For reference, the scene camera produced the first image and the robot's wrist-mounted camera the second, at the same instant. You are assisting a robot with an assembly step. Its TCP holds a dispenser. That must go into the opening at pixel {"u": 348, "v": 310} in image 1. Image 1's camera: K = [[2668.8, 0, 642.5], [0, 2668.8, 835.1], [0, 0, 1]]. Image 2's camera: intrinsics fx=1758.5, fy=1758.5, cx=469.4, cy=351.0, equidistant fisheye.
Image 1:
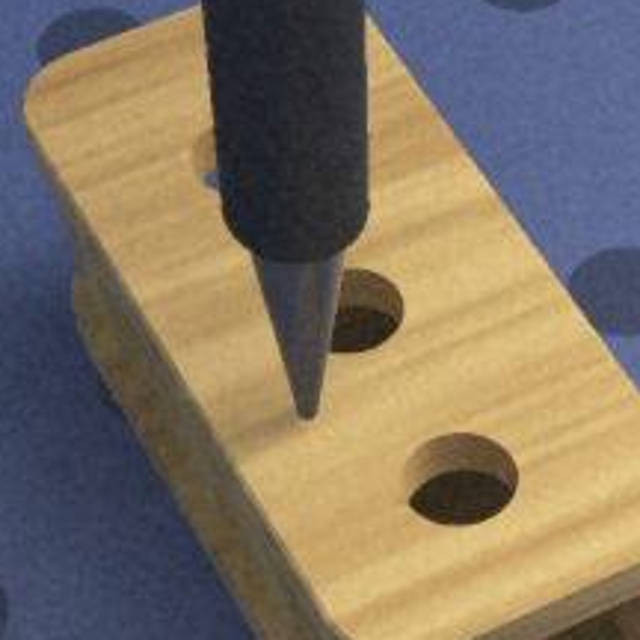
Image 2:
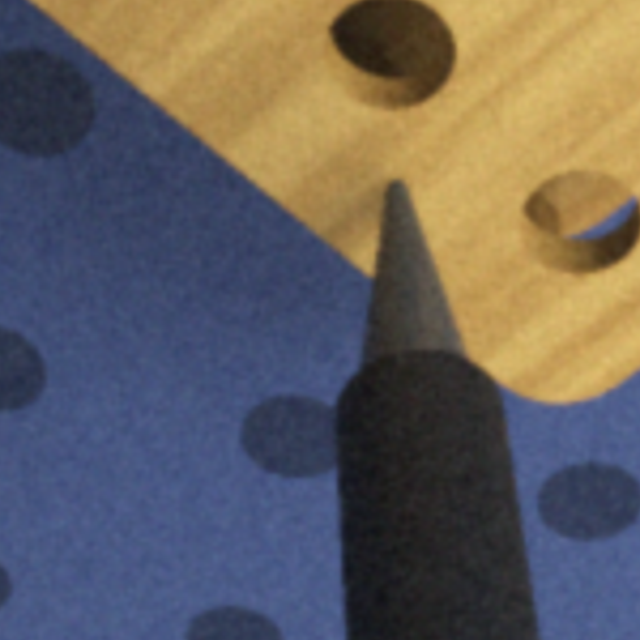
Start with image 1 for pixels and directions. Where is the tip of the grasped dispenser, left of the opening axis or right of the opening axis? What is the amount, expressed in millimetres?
left, 4.6 mm
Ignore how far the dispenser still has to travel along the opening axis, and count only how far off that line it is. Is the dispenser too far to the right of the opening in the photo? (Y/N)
N
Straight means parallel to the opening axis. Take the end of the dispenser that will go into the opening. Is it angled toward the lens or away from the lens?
Away from the lens
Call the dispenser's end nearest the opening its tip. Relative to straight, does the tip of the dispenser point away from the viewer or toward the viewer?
away
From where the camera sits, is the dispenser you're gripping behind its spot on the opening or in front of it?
In front
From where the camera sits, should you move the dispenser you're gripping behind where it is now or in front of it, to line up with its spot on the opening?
Behind
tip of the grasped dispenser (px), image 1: (307, 411)
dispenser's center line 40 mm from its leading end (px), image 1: (287, 67)
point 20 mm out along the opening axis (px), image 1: (323, 137)
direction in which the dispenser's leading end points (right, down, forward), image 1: [-0.08, 0.45, 0.89]
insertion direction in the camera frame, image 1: [0.00, 0.51, 0.86]
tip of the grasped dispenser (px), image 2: (396, 188)
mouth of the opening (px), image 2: (389, 52)
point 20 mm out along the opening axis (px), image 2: (377, 202)
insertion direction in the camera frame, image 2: [0.00, -0.61, 0.79]
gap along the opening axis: 0.2 mm
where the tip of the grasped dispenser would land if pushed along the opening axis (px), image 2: (397, 186)
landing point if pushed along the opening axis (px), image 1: (308, 413)
